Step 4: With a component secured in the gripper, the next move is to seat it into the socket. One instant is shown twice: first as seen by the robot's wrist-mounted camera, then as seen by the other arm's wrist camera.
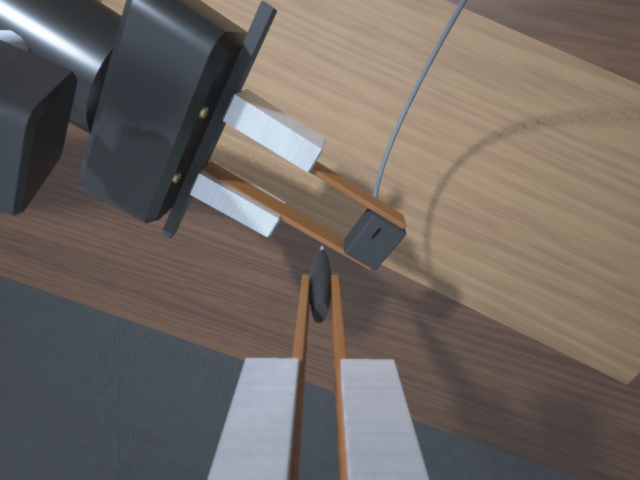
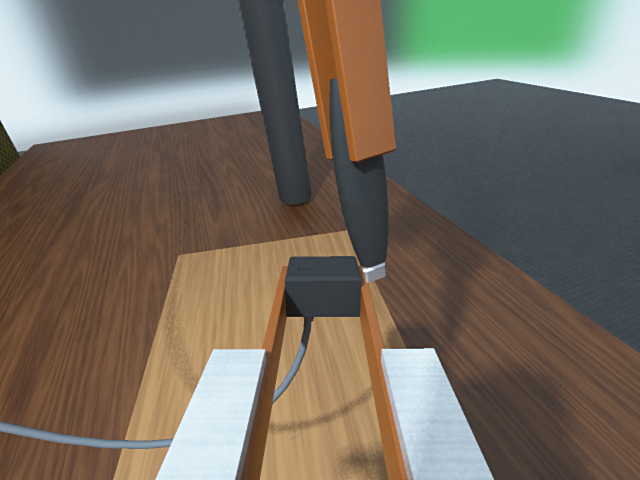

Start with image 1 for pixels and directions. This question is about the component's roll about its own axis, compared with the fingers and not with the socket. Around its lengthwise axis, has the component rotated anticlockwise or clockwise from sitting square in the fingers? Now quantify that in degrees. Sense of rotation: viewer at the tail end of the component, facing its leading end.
clockwise, 11°
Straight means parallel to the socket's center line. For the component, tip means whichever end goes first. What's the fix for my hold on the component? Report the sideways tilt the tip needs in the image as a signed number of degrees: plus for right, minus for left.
4°
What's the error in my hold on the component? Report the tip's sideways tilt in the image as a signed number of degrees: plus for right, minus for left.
-4°
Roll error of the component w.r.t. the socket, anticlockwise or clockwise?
anticlockwise
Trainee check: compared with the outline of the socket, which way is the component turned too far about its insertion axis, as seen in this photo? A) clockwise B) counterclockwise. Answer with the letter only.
B
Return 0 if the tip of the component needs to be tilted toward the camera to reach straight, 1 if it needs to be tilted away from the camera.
0
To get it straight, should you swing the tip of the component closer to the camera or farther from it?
closer
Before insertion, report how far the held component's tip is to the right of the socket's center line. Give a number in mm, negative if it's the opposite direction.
-28.7
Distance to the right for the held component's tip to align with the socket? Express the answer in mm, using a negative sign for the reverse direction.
28.7
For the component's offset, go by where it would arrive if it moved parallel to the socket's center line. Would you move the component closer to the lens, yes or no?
Yes
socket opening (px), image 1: (376, 233)
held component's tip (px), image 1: (320, 252)
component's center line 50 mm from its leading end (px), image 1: (320, 300)
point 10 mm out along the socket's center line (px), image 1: (377, 243)
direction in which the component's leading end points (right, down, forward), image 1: [0.01, -0.33, 0.94]
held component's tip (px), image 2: (375, 278)
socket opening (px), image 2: (307, 269)
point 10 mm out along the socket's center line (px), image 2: (307, 244)
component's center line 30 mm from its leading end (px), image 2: (362, 187)
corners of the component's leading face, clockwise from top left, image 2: (364, 281), (384, 273), (387, 276), (367, 283)
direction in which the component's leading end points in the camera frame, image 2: [0.19, 0.91, 0.38]
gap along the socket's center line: 5.7 mm
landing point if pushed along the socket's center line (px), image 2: (375, 294)
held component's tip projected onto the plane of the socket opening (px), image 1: (321, 247)
